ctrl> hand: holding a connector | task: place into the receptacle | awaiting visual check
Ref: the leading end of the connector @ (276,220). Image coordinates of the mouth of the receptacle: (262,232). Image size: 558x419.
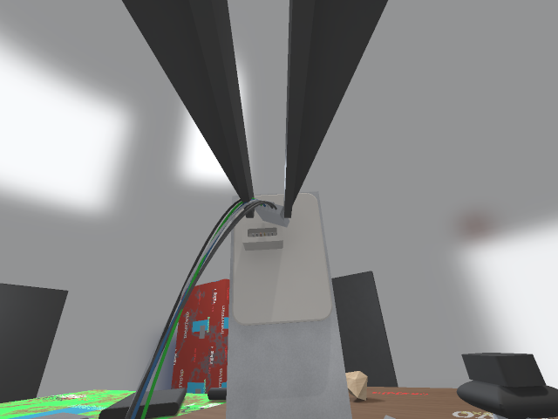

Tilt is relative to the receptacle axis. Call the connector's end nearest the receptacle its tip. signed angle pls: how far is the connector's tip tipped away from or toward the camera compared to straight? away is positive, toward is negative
-4°
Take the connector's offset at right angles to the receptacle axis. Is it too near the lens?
No
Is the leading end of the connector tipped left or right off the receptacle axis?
Right
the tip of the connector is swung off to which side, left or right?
right
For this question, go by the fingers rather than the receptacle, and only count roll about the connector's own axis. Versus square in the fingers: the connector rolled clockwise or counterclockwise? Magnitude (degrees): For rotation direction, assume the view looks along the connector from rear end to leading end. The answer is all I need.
Clockwise, 24 deg
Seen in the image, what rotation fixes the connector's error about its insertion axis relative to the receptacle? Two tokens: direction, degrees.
anticlockwise 27
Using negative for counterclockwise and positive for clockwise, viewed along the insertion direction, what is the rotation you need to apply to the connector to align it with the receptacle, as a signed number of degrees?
-27°
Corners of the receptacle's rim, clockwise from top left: (247,229), (276,227), (277,235), (247,237)
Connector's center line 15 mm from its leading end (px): (268,209)
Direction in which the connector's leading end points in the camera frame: [0.28, 0.48, 0.83]
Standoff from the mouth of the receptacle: 2.6 mm
